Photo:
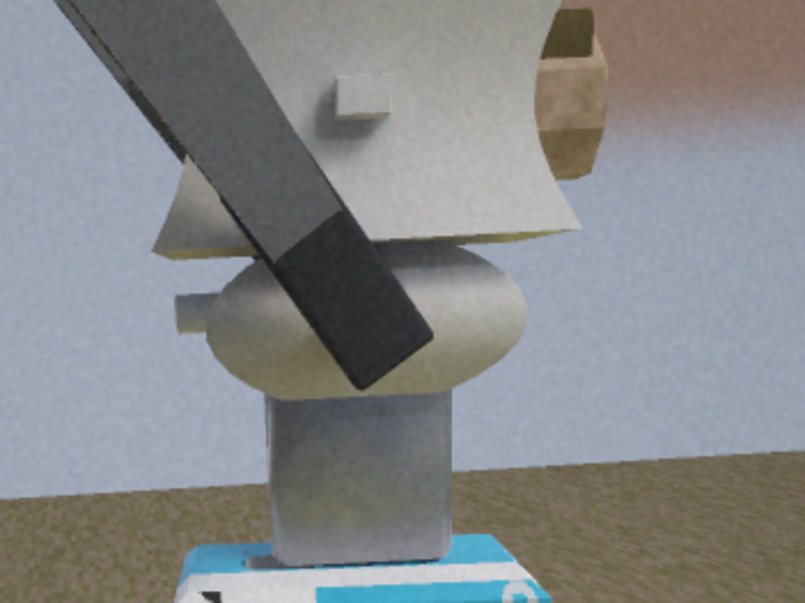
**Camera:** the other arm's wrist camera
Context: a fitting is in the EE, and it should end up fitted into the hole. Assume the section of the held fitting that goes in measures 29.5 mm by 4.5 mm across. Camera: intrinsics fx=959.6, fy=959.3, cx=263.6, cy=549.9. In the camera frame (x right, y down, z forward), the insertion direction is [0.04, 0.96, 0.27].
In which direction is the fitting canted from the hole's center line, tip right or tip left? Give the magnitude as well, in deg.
0.8° right
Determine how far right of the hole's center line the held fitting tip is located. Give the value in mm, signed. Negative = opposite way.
3.4
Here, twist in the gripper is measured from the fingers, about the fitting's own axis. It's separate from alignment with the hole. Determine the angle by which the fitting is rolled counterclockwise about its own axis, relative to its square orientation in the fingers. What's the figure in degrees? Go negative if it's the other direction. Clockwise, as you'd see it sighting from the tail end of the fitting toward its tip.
0.0
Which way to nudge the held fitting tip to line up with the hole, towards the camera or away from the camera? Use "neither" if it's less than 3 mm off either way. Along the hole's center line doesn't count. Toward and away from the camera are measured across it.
neither
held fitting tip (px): [361, 558]
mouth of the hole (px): [341, 559]
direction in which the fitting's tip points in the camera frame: [0.05, 0.96, 0.26]
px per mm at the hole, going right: 6.0
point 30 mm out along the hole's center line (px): [338, 377]
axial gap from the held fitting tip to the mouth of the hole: 0.3 mm
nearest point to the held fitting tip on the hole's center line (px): [341, 557]
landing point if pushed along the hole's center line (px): [361, 560]
